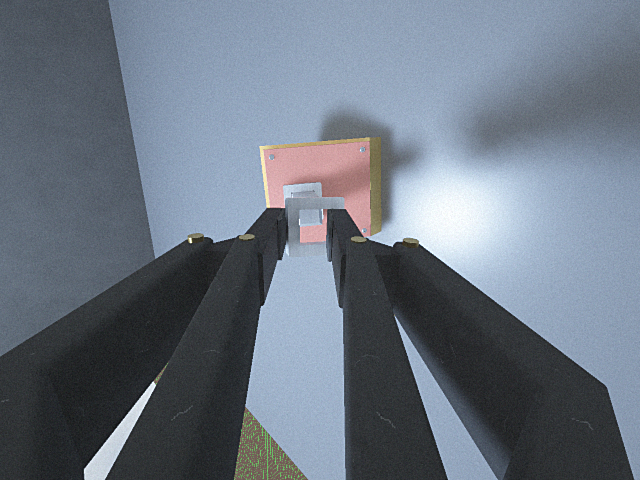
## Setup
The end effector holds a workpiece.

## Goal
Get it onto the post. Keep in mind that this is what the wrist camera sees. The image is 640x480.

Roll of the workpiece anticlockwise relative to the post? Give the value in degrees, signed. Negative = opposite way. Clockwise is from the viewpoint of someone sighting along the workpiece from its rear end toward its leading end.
-5.2
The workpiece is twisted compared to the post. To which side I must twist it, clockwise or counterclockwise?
Counterclockwise
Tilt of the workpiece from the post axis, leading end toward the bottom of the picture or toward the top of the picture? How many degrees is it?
down, 5.8°
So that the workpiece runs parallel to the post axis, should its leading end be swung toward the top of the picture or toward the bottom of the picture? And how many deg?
up, 5.8°
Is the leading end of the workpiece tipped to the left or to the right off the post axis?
left
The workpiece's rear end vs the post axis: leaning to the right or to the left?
right
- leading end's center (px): [312, 225]
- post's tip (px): [309, 213]
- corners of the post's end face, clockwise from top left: [298, 205], [318, 203], [319, 222], [300, 224]
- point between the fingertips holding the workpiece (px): [306, 226]
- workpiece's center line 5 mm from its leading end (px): [315, 226]
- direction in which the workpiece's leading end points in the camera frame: [-0.26, -0.17, 0.95]
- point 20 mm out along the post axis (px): [313, 221]
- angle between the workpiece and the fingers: 19.4°
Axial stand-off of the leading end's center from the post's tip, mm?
Can't tell exactly from nearly end-on: roughly 26 to 43 mm. A side view would settle it.
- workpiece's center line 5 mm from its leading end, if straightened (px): [314, 227]
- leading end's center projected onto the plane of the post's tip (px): [307, 214]
